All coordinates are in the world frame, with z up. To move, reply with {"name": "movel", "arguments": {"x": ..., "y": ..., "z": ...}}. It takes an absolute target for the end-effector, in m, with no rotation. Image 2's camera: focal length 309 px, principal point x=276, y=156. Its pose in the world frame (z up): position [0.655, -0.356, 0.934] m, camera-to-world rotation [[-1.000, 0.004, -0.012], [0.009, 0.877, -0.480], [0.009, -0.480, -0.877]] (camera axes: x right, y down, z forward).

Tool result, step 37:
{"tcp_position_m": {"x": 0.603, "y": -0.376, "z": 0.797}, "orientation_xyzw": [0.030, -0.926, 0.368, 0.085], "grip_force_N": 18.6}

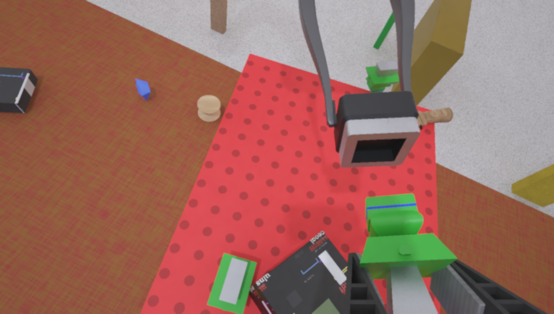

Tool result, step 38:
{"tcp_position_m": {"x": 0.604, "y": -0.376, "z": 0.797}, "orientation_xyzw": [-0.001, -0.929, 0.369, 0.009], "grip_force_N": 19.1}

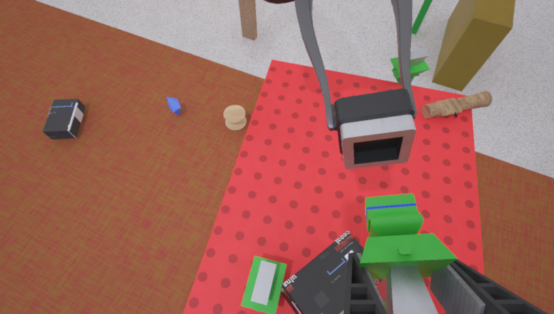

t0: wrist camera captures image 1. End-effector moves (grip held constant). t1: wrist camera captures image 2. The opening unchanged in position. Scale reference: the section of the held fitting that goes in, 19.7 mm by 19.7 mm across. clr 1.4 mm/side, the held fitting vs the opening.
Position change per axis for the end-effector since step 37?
{"x": 0.001, "y": 0.000, "z": 0.000}
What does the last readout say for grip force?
19.1 N
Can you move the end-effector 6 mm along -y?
{"name": "movel", "arguments": {"x": 0.604, "y": -0.382, "z": 0.797}}
